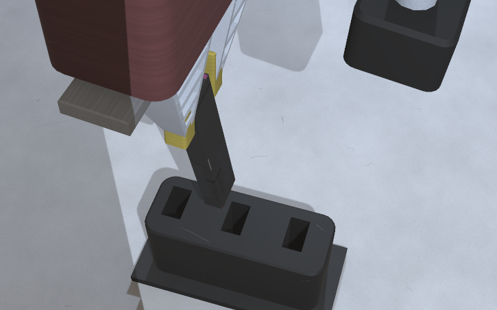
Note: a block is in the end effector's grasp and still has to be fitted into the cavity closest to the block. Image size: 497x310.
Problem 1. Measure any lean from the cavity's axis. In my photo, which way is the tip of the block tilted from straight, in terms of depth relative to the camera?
Away from the camera

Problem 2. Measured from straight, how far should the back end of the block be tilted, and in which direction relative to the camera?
3°, away from the camera

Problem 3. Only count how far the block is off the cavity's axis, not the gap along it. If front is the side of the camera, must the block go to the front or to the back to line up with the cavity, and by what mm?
To the front, 3.3 mm.

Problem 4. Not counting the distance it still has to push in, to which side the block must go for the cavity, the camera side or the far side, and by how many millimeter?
To the camera side, 3.3 mm.

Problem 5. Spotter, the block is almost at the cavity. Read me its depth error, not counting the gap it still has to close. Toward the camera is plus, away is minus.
-3.3 mm

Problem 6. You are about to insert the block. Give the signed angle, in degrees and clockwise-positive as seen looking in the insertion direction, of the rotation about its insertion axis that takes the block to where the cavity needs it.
-3°

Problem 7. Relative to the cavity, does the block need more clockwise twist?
No.

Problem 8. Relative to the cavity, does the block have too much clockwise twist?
Yes.

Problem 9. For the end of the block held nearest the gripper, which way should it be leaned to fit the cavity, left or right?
right

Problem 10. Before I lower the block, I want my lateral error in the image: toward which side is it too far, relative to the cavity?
The left.

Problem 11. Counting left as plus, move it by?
-7.0 mm

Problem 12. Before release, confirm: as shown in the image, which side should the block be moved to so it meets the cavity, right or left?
Right
